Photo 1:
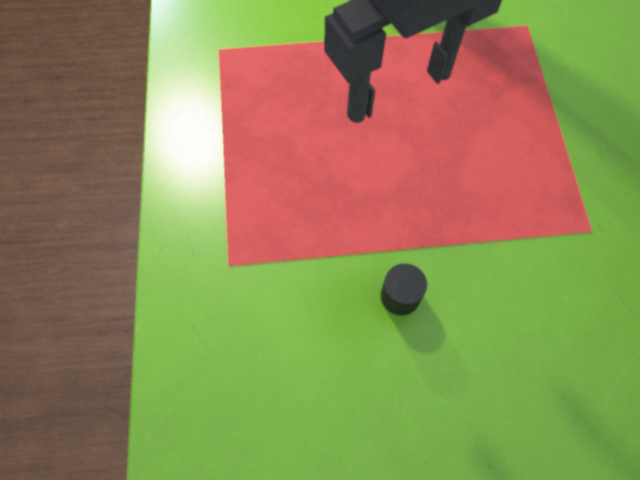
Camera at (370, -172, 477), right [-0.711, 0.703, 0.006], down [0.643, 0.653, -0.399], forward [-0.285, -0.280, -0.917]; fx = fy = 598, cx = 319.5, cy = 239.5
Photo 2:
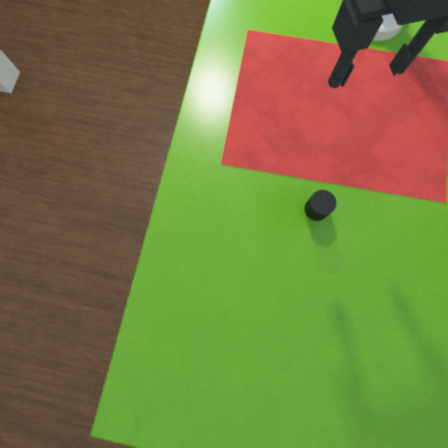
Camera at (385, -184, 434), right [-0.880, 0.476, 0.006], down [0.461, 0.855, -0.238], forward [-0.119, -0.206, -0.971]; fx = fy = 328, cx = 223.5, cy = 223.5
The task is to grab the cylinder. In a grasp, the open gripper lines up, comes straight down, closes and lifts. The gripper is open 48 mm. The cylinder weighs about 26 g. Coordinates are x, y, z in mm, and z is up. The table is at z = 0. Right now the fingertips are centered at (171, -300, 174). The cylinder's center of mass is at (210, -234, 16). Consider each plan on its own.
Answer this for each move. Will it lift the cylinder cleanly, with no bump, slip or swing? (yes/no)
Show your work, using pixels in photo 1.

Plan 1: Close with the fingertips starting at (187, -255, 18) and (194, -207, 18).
Open fingertips: (403, 254) and (441, 299)
Their height above the table: 18 mm
Way in: clear.
The fingers overlap it by 15 mm from their tips.
They only catch its edge, so the first finger pushes it aside.
Answer: no

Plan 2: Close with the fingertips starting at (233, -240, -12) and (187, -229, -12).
Open fingertips: (374, 314) and (421, 286)
Their height above the table: -12 mm
Way in: a finger hits the table at (421, 276).
Answer: no

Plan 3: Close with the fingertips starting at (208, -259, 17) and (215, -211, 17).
Open fingertips: (382, 268) and (420, 313)
Their height above the table: 17 mm
Way in: clear.
The fingers overlap it by 15 mm from their tips.
Width at the pads: 33 mm
Once gripped, the pads press on it head-on.
Weight: about 26 g
Center of mass: (403, 289), 2 mm horizontally from the middle of where it's gripped
The pads can hold that.
Answer: yes

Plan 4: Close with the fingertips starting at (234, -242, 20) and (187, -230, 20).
Open fingertips: (376, 301) and (426, 273)
Their height above the table: 20 mm
Way in: clear.
The fingers overlap it by 12 mm from their tips.
Width at the pads: 33 mm
Once gripped, the pads press on it head-on.
Weight: about 26 g
Center of mass: (403, 289), 2 mm horizontally from the middle of where it's gripped
The pads can hold that.
Answer: yes

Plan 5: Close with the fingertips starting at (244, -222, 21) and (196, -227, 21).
Open fingertips: (386, 327) and (421, 282)
Their height above the table: 21 mm
Way in: a finger hits the cylinder at (418, 272).
Answer: no

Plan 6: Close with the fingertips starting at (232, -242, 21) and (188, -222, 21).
Open fingertips: (378, 300) and (432, 280)
Their height above the table: 21 mm
Way in: clear.
The fingers overlap it by 12 mm from their tips.
Width at the pads: 33 mm
Once gripped, the pads press on it head-on.
Weight: about 26 g
Center of mass: (403, 289), 2 mm horizontally from the middle of where it's gripped
The pads can hold that.
Answer: yes

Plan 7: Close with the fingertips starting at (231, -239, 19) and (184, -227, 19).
Open fingertips: (380, 302) and (430, 273)
Their height above the table: 19 mm
Way in: clear.
The fingers overlap it by 13 mm from their tips.
Width at the pads: 33 mm
Once gripped, the pads press on it head-on.
Weight: about 26 g
Center of mass: (403, 289), 0 mm horizontally from the middle of where it's gripped
The pads can hold that.
Answer: yes

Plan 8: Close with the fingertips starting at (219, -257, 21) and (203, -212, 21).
Open fingertips: (375, 276) and (430, 301)
Their height above the table: 21 mm
Way in: clear.
The fingers overlap it by 12 mm from their tips.
Width at the pads: 33 mm
Once gripped, the pads press on it head-on.
Weight: about 26 g
Center of mass: (403, 289), 1 mm horizontally from the middle of where it's gripped
The pads can hold that.
Answer: yes
